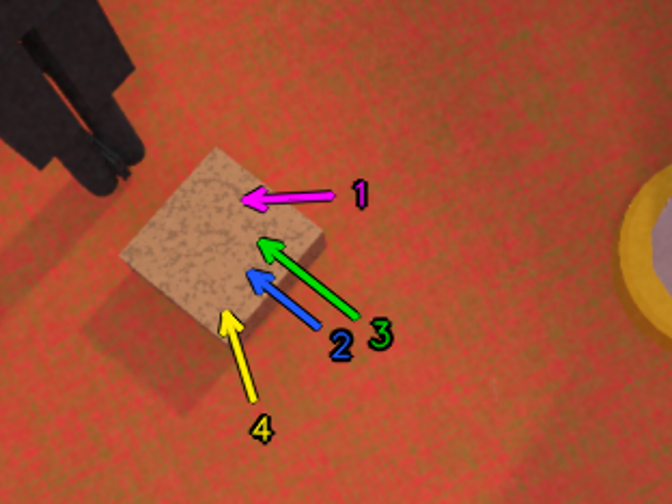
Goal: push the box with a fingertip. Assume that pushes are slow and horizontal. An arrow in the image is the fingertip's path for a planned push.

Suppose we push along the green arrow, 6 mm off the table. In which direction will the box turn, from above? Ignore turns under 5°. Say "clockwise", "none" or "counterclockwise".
counterclockwise
